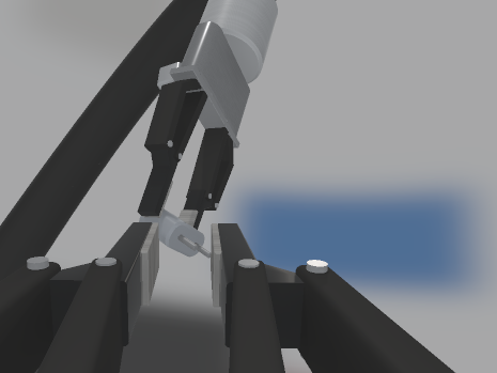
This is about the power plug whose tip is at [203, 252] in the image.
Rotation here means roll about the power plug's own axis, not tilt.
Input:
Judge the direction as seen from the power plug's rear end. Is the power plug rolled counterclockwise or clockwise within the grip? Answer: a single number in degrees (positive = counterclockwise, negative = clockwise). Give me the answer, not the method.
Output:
-12
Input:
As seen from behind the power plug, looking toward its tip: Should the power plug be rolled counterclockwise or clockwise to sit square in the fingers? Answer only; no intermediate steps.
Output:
counterclockwise
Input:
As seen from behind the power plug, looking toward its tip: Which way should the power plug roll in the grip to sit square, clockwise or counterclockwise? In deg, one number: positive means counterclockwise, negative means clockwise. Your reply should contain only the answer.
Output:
+12
